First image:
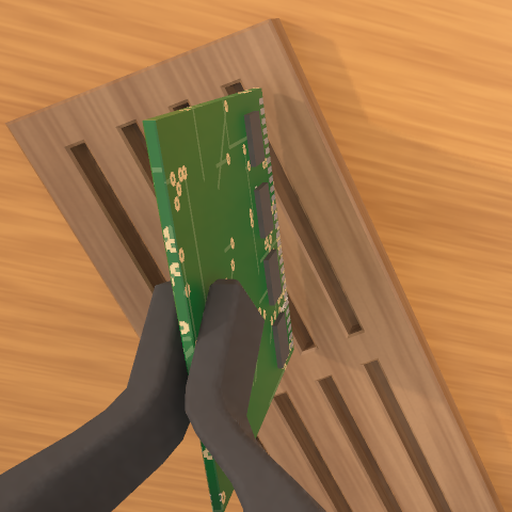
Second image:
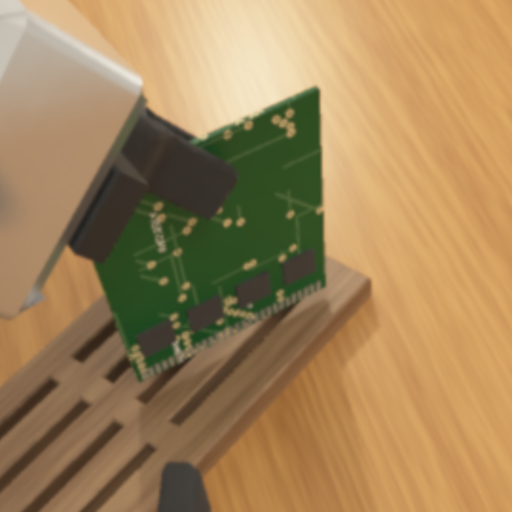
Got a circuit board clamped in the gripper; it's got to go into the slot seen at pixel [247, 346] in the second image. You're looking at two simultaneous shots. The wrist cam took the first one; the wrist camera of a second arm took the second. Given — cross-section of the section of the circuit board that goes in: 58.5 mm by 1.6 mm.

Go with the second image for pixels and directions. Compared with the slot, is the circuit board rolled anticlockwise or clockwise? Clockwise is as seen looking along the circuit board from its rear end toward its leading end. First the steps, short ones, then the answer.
Across its leading end, its midline runs from (141, 379) to (321, 286)
Matched to the slot, that would run from (164, 402) to (298, 267)
So it's rolled about 20° clockwise
Final answer: clockwise

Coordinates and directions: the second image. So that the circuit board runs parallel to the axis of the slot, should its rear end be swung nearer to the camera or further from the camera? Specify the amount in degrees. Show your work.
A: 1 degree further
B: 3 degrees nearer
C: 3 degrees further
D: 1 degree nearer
Leading end at (234, 331)
50 mm back along its center line: (208, 192)
If it were straight, that would be at (195, 185)
The difference has a component of 8.6 px nearer to the camera
At about 3.15 px/mm, that's 8.6 / 3.15 = 2.7 mm
Its rear end leans asin(2.7 / 50) = 3° that way, so its leading end points further from the camera
Final answer: C

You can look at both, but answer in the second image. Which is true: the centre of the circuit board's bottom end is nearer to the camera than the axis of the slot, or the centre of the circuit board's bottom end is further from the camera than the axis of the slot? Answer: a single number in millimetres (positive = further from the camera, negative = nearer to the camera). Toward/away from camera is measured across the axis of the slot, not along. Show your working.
The second image: leading end at (234, 331), slot at (247, 346)
The first image: leading end at (275, 226), slot at (297, 217)
Let g be the gap along the axis, d the offset away from the second image's camera, and s the offset to the right in the second image
s ≈ -2.6 mm
In the second image it looks 4.5 mm out along the axis: 0.64 g + 0.77 d + 0.01 s = 4.5
In the first image it looks -2.2 mm across the axis (right is positive): -0.9 d - 0.44 s = -2.2
Solving: g = 2.6 mm, d = 3.7 mm
Final answer: 3.7

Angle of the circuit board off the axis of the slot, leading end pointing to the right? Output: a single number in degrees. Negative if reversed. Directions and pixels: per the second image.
-3
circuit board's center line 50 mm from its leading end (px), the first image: (214, 302)
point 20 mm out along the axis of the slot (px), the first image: (274, 243)
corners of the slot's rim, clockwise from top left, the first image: (223, 88), (239, 82), (361, 330), (348, 335)
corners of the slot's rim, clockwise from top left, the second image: (310, 274), (320, 279), (178, 425), (168, 418)
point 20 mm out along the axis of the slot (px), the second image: (235, 296)
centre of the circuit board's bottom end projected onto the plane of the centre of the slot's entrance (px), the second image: (236, 338)
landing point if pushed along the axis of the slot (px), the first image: (278, 223)

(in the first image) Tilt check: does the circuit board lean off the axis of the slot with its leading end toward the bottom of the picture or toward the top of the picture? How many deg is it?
down, 1 degree

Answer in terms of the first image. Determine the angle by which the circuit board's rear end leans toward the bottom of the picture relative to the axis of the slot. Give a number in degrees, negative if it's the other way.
-1

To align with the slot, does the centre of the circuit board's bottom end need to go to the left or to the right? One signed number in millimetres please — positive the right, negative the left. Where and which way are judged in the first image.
4.3

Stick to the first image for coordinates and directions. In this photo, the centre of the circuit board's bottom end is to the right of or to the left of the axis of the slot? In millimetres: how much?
left, 4.3 mm
